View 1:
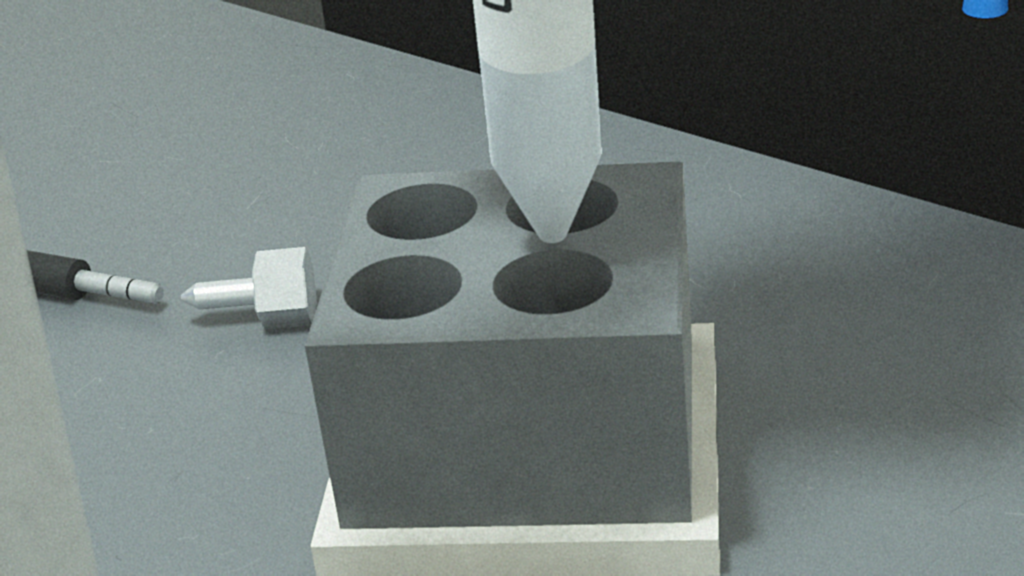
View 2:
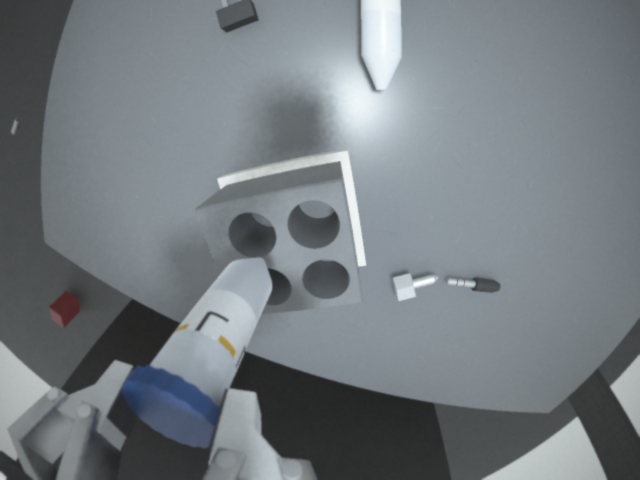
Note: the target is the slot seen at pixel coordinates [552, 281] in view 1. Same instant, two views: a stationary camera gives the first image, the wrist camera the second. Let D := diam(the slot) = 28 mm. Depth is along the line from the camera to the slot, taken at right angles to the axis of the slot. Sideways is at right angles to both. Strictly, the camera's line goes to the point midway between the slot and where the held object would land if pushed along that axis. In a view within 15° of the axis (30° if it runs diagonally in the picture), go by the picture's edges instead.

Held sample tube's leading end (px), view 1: x=552, y=235
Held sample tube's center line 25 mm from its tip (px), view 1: x=545, y=146
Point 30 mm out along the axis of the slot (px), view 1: x=541, y=166
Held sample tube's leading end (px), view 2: x=259, y=262
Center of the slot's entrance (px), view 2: x=251, y=235
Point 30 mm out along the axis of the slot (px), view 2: x=235, y=263
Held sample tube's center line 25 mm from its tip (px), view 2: x=246, y=284
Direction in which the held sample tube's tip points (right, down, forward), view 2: [0.08, -0.36, 0.93]
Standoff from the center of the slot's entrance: 3.0 mm
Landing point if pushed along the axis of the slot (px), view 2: x=260, y=259
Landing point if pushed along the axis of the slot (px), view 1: x=553, y=246
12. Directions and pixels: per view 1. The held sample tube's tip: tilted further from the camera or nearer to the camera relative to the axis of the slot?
Further
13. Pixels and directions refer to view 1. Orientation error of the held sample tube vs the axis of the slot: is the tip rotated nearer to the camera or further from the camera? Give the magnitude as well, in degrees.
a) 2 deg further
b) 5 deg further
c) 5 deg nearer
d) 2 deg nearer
b
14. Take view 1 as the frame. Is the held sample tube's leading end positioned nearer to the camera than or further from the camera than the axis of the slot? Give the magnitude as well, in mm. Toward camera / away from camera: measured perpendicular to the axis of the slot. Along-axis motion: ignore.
15.6 mm further
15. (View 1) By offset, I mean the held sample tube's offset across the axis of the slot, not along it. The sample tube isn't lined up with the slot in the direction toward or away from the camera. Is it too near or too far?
Too far
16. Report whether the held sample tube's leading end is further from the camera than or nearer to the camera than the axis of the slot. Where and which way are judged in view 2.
Further
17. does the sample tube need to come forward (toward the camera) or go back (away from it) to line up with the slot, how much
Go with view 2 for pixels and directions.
forward, 11.1 mm
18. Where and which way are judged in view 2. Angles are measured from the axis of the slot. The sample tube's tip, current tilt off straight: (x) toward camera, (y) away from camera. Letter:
y
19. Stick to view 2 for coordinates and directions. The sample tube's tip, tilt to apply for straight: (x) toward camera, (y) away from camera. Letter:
x
